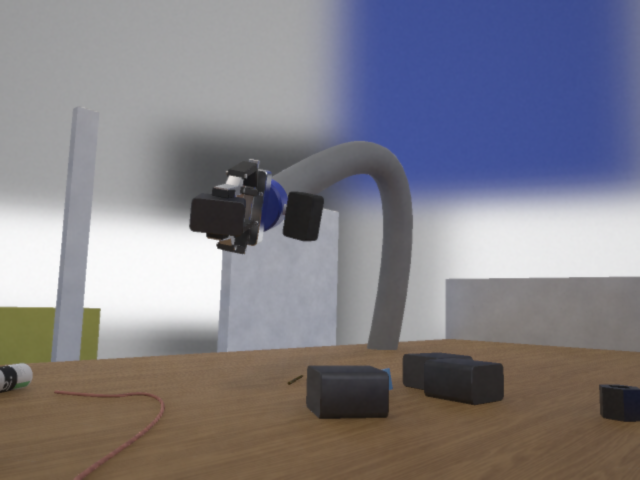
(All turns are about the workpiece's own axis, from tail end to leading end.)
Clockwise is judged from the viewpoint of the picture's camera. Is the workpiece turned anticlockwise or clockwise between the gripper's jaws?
anticlockwise
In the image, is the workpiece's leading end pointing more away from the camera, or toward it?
toward
